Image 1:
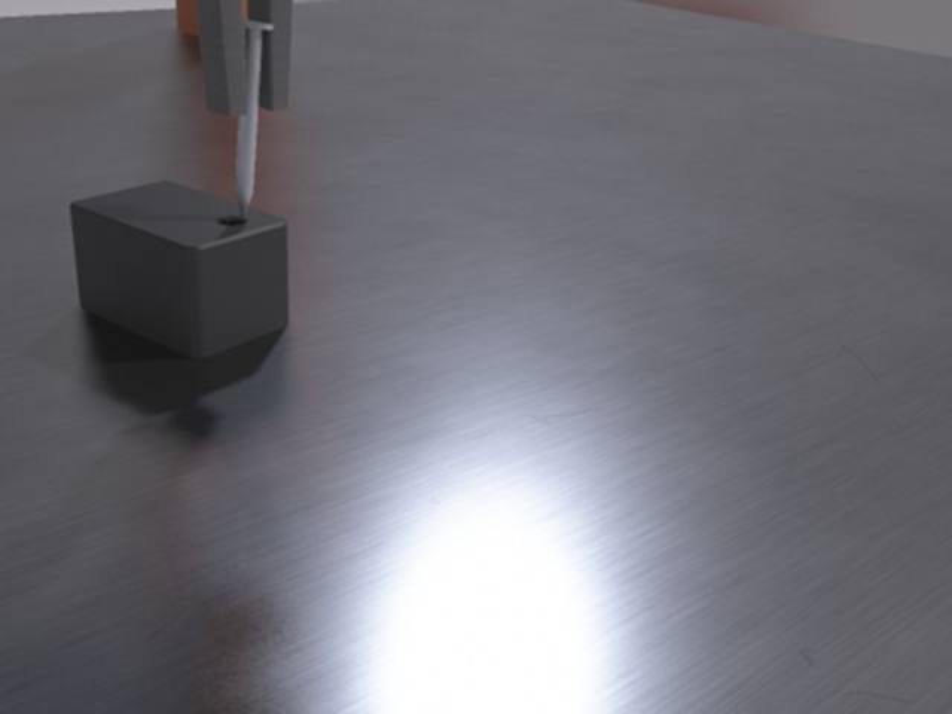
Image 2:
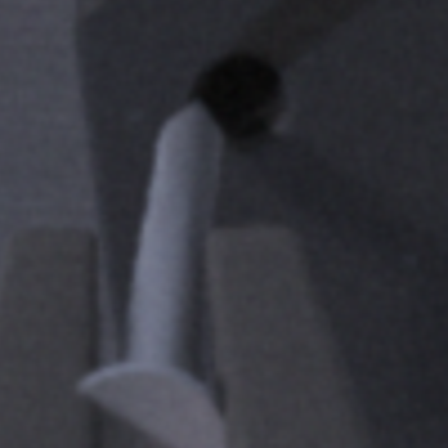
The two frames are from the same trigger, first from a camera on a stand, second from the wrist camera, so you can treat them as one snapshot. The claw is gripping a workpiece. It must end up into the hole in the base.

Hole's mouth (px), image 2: [243, 102]
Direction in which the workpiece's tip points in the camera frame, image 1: [-0.13, 0.93, 0.34]
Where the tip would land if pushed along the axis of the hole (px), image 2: [197, 104]
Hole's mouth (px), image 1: [231, 220]
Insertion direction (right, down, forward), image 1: [-0.05, 0.91, 0.42]
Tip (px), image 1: [242, 217]
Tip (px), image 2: [197, 105]
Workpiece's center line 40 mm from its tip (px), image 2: [152, 385]
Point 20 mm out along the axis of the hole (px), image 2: [263, 223]
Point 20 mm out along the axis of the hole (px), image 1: [228, 140]
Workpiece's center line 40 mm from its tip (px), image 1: [251, 51]
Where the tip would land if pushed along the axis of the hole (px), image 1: [242, 218]

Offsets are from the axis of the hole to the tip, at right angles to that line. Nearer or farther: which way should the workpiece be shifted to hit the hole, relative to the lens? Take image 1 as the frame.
Nearer

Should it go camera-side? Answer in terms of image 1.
Yes.
